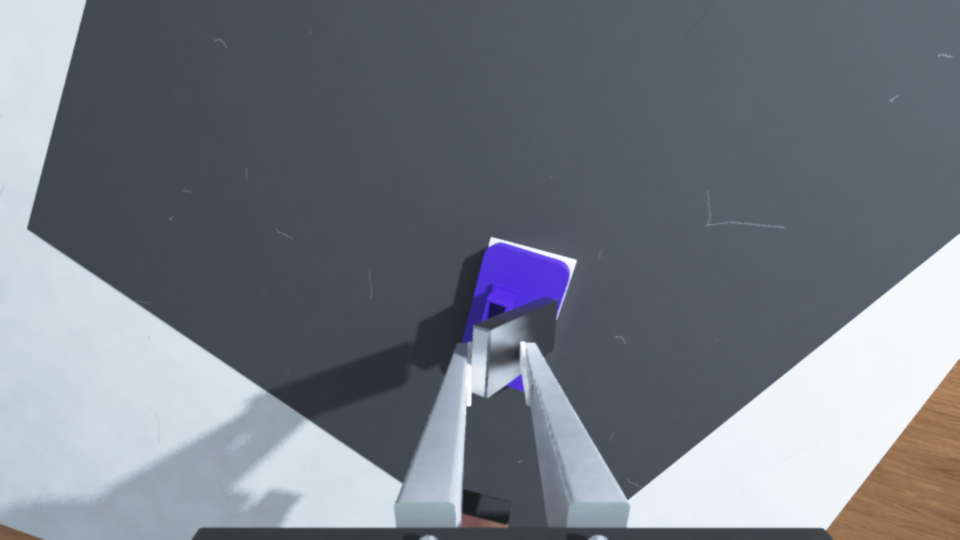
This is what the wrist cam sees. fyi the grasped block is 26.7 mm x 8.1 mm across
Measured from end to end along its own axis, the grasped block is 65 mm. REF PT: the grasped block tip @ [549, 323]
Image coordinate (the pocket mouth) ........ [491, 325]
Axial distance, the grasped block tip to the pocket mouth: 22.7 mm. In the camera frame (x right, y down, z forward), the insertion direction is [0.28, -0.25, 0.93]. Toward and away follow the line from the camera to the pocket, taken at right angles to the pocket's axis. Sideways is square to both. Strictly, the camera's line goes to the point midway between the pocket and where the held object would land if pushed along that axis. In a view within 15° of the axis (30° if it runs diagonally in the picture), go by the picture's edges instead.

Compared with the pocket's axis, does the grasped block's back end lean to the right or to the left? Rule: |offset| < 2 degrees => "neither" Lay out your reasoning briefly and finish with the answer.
Tip at [549, 323]
50 mm back along its center line: [499, 351]
If it were straight, that would be at [534, 371]
The difference has a component of 40.9 px to the left
At about 2.57 px/mm, that's 40.9 / 2.57 = 15.9 mm
Its back end leans asin(15.9 / 50) = 19° that way, so its tip points to the right
So: left

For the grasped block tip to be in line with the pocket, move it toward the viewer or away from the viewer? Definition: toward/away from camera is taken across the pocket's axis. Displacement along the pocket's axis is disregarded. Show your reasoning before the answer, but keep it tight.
Tip at [549, 323], pocket at [491, 325]
Gap along the axis ≈ 22.7 mm
Pushed straight in, it lands at [553, 307]
Its miss has a component of 43.8 px toward the viewer
Scale that way ≈ 1.58 px/mm
Offset = 43.8 / 1.58 = 27.7 mm
So: away

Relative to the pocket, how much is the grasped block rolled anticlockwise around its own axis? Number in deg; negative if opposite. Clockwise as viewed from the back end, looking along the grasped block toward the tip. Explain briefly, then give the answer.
Across its tip, its midline runs from [547, 346] to [551, 299]
Matched to the pocket, that would run from [541, 344] to [556, 300]
So it's rolled about 13° anticlockwise
So: 13

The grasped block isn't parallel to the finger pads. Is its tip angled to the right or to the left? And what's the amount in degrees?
right, 33 degrees
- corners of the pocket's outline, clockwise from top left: [489, 301], [505, 307], [493, 349], [478, 343]
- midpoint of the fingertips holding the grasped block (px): [496, 351]
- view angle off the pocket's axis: 27 degrees
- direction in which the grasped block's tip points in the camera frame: [0.55, -0.11, 0.83]
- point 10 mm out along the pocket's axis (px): [487, 332]
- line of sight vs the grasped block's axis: 27 degrees
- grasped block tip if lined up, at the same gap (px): [481, 342]
